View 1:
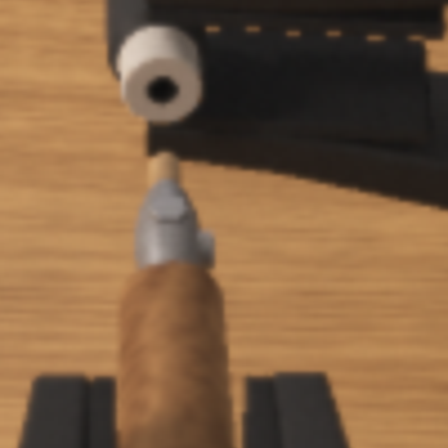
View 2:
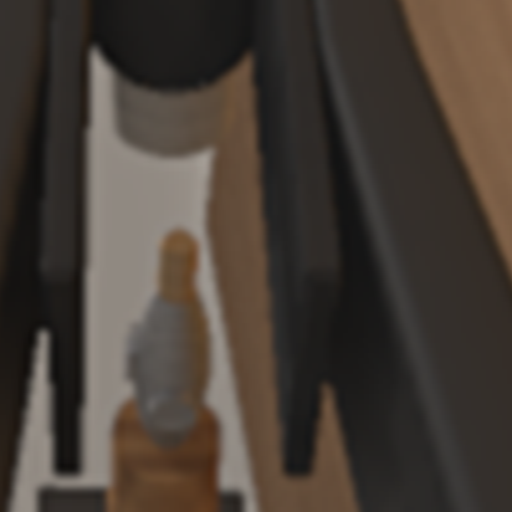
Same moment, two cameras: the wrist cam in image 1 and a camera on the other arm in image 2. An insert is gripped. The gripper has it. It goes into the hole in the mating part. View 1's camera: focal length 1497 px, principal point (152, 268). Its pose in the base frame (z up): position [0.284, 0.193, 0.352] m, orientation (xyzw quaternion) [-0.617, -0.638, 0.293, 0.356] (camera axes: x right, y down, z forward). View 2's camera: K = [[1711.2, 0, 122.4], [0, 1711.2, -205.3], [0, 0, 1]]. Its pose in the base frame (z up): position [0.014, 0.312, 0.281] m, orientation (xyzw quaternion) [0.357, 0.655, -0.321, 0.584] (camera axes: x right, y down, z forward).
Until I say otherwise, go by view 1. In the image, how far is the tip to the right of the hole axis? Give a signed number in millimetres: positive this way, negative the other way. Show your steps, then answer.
Tip at (165, 163), hole at (162, 90)
Gap along the axis ≈ 14.6 mm
Pushed straight in, it lands at (157, 97)
Its miss has a component of 5.0 px to the left
Scale that way ≈ 7.84 px/mm
Offset = 5.0 / 7.84 = 0.6 mm
Final answer: -0.6
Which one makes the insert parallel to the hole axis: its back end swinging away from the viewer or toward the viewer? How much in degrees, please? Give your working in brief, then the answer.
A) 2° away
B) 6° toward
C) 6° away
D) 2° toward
Tip at (165, 163)
30 mm back along its center line: (172, 321)
If it were straight, that would be at (183, 327)
The difference has a component of 6.8 px toward the viewer
At about 7.18 px/mm, that's 6.8 / 7.18 = 0.9 mm
Its back end leans asin(0.9 / 30) = 2° that way, so its tip points away from the viewer
Final answer: A
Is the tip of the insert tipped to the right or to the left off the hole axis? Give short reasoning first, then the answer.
Tip at (165, 163)
30 mm back along its center line: (172, 321)
If it were straight, that would be at (183, 327)
The difference has a component of 10.4 px to the left
At about 9.57 px/mm, that's 10.4 / 9.57 = 1.1 mm
Its back end leans asin(1.1 / 30) = 2° that way, so its tip points to the right
Final answer: Right
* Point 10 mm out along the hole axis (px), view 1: (167, 134)
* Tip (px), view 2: (179, 241)
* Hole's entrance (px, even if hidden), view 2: (170, 120)
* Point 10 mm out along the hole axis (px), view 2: (169, 207)
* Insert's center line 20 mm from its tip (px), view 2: (170, 388)
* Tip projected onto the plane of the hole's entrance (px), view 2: (182, 115)
